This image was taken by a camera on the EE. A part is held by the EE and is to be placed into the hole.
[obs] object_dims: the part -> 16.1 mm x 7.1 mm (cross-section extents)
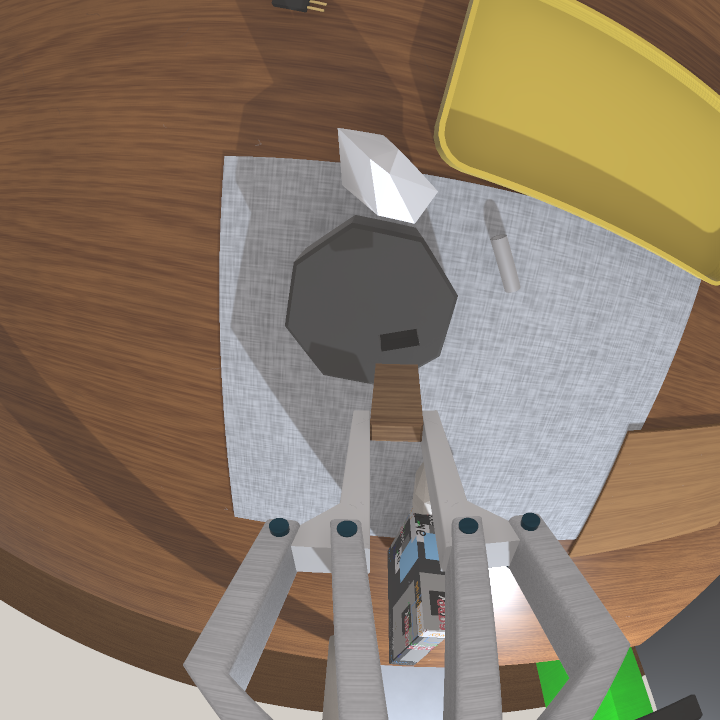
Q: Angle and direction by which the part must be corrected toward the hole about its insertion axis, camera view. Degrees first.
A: 11° counterclockwise
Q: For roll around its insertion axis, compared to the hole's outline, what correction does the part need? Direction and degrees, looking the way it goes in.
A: Counterclockwise 11°
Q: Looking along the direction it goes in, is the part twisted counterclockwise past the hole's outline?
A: No.
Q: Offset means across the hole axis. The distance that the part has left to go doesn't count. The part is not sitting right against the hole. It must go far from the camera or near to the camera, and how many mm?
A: Near to the camera, by 3.8 mm.
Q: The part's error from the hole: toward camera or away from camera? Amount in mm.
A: Away from camera, 3.8 mm.
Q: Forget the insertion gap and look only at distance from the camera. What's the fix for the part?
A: Move it toward the camera.
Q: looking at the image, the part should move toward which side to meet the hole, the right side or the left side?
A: the right side
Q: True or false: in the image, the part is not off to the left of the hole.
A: False
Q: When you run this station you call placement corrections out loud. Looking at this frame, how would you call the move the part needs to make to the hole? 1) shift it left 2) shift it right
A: 2
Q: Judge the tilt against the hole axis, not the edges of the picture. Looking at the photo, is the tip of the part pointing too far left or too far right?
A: It's pointing too far right.
